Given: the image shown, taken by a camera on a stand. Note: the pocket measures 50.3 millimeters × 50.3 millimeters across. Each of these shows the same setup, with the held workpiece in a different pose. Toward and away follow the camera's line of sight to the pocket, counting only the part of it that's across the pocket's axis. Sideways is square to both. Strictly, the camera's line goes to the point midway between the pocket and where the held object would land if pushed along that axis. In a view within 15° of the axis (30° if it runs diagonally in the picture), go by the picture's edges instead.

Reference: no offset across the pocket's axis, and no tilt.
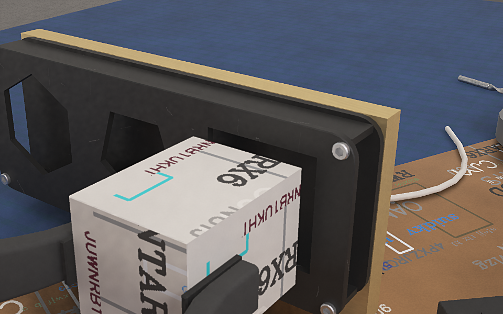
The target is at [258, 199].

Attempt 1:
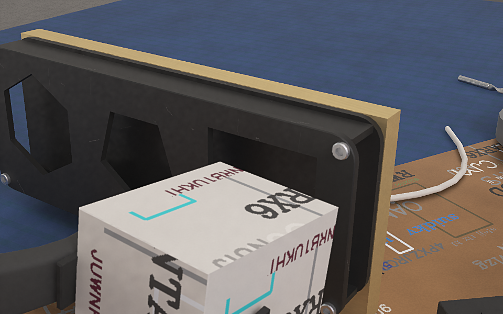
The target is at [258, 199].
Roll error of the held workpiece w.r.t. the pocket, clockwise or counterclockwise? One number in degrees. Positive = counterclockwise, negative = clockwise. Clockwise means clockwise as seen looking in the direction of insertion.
-2.1
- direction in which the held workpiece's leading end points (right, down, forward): [0.60, -0.20, 0.77]

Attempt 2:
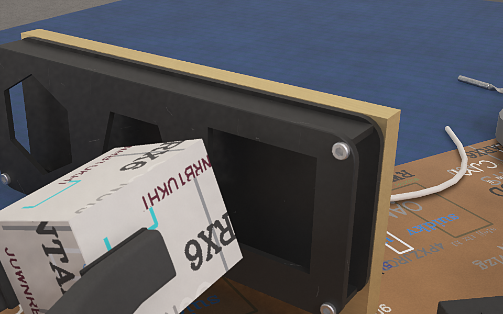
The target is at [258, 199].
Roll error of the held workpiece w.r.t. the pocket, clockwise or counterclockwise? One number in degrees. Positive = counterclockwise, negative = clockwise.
19.3
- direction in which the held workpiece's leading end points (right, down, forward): [0.57, -0.40, 0.72]

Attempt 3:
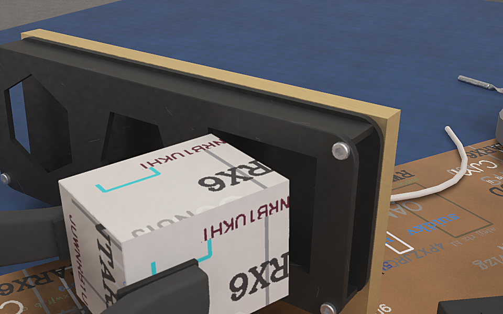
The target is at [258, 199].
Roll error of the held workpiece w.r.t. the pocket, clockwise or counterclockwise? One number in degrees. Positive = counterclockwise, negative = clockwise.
0.0
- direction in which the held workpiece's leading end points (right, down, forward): [0.81, -0.27, 0.52]

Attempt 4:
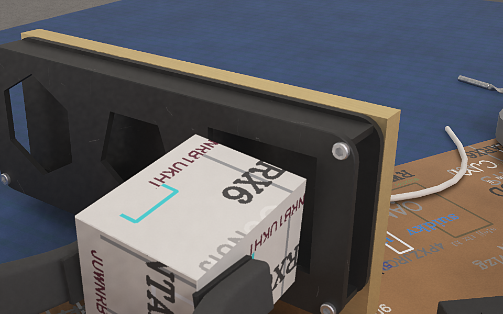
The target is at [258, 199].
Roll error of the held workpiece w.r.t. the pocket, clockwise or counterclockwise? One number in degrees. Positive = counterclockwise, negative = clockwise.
-6.6
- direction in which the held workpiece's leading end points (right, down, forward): [0.55, -0.44, 0.71]
